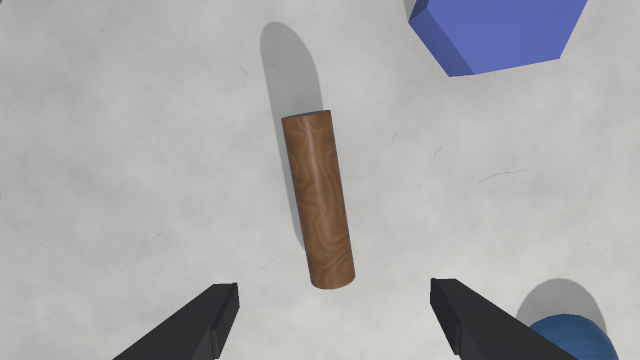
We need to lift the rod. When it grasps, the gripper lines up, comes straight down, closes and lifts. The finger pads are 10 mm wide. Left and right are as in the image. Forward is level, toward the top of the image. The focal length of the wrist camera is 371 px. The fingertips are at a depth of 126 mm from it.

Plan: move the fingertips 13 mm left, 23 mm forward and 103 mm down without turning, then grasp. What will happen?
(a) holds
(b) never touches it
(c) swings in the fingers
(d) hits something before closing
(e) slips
e

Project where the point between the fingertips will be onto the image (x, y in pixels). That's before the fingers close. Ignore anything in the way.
(309, 164)

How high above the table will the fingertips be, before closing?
25 mm

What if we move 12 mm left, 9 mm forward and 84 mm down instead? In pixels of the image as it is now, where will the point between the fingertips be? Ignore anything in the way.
(309, 196)

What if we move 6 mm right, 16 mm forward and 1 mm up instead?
(352, 250)

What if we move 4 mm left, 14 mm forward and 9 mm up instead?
(322, 267)

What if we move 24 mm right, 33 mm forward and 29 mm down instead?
(394, 178)

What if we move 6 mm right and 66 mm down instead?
(342, 223)

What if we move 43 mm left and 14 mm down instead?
(218, 271)

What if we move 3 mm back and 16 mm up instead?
(334, 328)
